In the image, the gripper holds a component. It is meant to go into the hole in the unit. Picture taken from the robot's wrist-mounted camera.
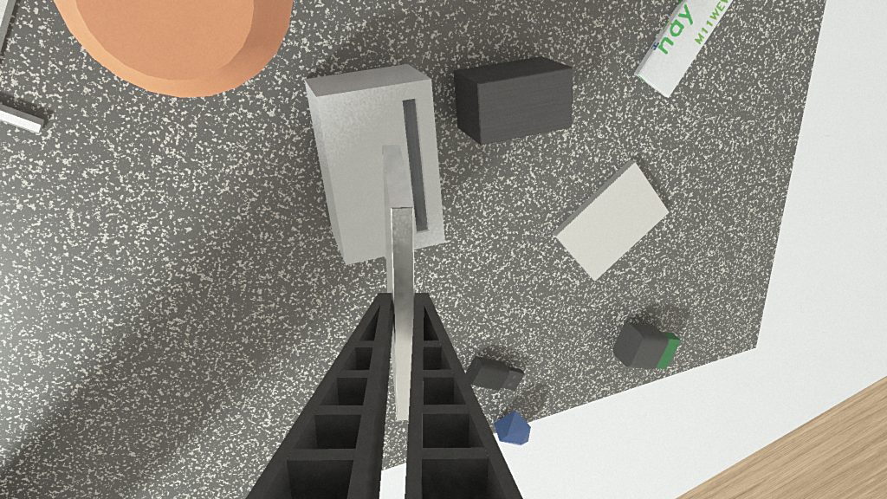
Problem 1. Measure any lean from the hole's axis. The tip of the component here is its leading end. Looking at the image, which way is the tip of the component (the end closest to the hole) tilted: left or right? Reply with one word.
right

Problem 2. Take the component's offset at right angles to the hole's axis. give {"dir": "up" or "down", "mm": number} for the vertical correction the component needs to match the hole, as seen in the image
{"dir": "down", "mm": 6.3}

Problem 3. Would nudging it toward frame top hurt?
Yes

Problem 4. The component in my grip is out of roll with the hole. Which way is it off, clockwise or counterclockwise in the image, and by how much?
Clockwise, by 5°.

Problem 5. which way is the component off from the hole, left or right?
left
